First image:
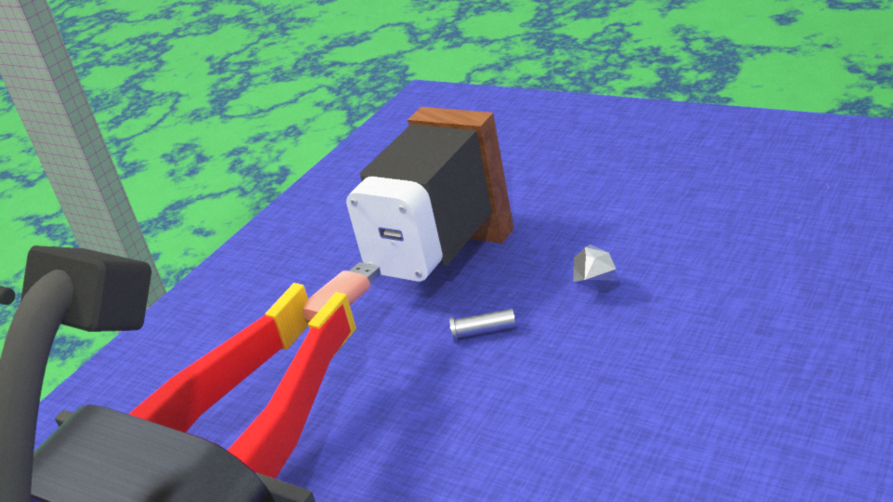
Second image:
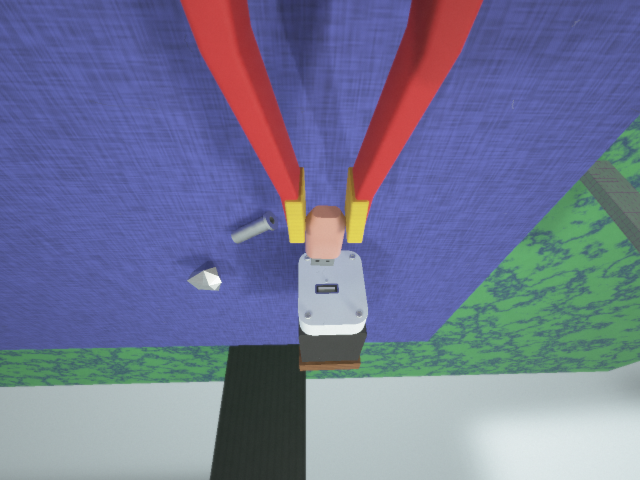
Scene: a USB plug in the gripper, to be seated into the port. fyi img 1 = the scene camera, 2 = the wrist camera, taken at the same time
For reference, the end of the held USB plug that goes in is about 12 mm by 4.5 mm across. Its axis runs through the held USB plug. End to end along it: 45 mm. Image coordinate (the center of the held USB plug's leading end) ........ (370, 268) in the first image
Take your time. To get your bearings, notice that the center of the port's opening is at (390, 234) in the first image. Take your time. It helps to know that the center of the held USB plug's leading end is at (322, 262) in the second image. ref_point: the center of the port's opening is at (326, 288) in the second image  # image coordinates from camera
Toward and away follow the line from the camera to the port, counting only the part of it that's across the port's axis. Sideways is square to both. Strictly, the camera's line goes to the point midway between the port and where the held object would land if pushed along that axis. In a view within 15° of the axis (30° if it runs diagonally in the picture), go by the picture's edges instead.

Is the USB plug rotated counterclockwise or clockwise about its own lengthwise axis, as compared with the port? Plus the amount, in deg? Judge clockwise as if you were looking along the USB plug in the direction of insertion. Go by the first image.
2° clockwise

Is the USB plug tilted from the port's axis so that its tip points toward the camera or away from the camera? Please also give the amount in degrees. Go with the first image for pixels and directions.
4° away

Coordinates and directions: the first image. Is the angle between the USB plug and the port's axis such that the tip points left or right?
Right

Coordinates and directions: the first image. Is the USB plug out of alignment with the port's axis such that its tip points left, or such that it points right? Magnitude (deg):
6° right
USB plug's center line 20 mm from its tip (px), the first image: (345, 288)
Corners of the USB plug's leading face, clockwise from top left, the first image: (359, 261), (380, 266), (381, 274), (360, 269)
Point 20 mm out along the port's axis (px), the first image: (369, 257)
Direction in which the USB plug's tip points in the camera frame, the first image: [0.51, -0.46, 0.72]
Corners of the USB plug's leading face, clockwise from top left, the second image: (310, 258), (333, 258), (333, 266), (310, 265)
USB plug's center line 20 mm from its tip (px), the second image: (323, 243)
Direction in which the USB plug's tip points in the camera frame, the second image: [-0.03, 0.51, 0.86]
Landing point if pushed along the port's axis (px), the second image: (321, 285)
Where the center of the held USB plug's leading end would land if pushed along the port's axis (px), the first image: (397, 239)
